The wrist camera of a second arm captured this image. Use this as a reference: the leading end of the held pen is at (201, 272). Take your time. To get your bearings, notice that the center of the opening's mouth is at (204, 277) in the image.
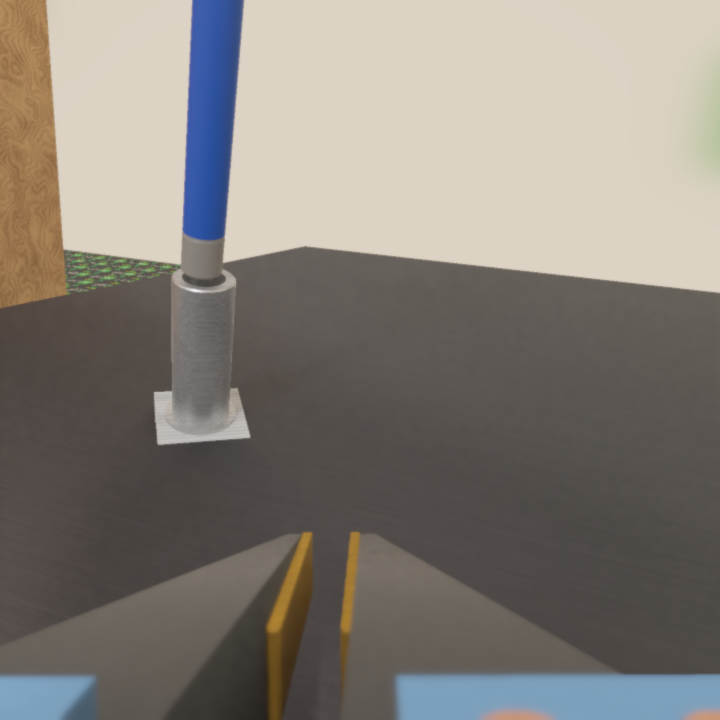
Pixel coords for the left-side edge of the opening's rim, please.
(181, 276)

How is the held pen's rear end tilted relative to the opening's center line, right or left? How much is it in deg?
2 degrees right

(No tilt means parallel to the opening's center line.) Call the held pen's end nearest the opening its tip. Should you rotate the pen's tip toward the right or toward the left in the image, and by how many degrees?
Toward the right, 2°

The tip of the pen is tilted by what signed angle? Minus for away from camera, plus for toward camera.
-2°

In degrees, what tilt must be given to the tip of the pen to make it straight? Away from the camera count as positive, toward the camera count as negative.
-2°

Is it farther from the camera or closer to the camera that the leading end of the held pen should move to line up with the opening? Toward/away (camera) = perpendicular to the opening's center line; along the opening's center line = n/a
farther

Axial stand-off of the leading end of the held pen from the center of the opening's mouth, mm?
2.0 mm

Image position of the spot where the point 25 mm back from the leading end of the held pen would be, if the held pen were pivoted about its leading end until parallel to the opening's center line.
(203, 179)

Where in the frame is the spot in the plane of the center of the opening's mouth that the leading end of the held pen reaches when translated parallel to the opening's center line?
(201, 279)

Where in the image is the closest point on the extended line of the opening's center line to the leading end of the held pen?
(204, 270)

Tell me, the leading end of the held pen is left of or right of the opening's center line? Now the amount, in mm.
0.8 mm left
